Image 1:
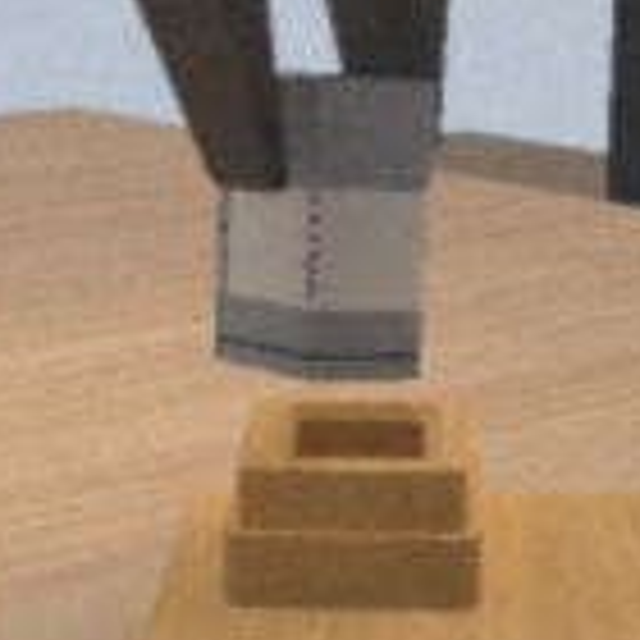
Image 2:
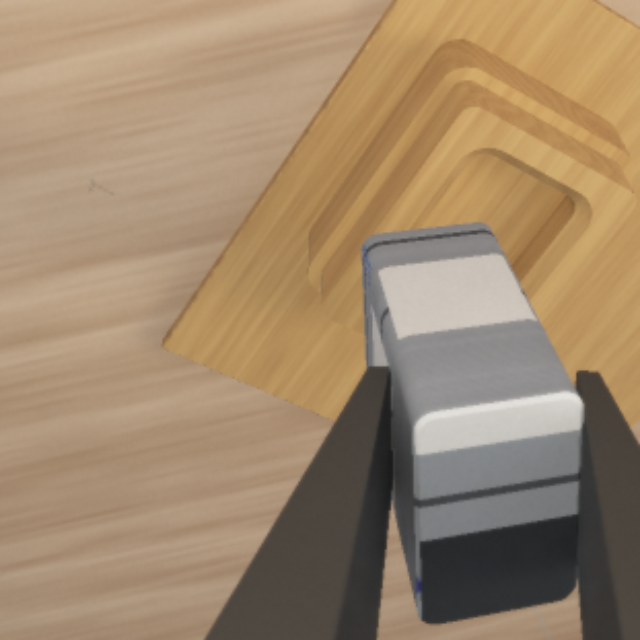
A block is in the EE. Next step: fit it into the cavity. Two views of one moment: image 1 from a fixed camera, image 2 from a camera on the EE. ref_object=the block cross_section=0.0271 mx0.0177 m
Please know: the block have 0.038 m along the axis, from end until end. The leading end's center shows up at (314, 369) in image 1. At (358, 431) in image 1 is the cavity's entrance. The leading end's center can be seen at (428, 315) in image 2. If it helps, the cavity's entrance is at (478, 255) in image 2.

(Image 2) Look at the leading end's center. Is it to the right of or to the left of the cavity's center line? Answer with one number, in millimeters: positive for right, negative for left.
-8.4
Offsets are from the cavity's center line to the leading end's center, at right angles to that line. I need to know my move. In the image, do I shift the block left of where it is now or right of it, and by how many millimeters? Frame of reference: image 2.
Right of it, 8.4 mm
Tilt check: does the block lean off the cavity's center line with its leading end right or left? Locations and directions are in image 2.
left
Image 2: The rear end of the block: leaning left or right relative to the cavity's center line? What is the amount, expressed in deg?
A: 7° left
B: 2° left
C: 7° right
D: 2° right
C
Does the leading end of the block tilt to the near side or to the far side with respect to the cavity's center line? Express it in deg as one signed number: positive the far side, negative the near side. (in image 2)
4
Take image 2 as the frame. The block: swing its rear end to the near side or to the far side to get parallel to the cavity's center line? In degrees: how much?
far side, 4°
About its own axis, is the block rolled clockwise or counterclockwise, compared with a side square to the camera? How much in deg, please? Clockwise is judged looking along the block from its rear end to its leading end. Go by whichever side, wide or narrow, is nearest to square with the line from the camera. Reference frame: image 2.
clockwise, 16°
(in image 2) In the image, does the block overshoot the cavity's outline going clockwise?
No.
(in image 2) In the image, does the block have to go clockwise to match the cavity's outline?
Yes.
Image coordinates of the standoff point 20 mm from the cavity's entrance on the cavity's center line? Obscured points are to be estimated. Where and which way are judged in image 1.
(358, 284)
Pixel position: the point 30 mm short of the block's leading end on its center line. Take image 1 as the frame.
(325, 135)
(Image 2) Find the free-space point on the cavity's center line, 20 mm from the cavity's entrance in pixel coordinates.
(499, 346)
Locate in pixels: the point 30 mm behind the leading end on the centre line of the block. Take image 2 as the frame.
(482, 464)
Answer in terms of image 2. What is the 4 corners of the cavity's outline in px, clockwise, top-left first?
(480, 154), (585, 211), (476, 348), (372, 299)
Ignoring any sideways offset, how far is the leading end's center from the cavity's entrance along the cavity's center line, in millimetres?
9.9 mm
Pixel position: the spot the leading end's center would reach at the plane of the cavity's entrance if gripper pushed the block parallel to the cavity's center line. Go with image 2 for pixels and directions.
(422, 272)
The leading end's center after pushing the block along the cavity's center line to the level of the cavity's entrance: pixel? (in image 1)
(315, 442)
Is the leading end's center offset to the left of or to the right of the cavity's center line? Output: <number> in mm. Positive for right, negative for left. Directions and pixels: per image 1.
-5.8
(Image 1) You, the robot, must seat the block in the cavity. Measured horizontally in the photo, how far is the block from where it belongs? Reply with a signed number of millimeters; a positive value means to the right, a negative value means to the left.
-5.8 mm
